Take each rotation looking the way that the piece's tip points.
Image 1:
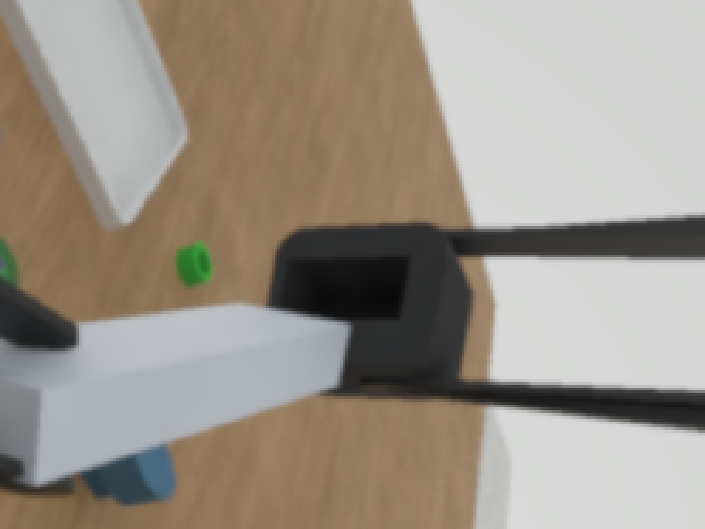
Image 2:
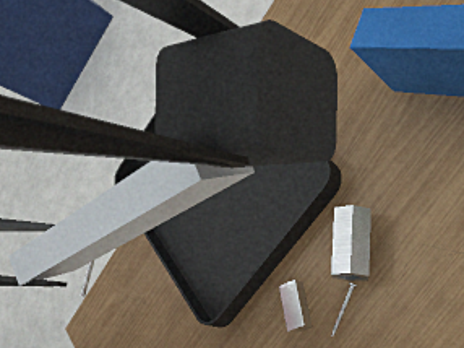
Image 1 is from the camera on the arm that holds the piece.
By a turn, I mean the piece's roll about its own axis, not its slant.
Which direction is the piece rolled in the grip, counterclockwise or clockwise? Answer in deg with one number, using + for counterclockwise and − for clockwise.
-19
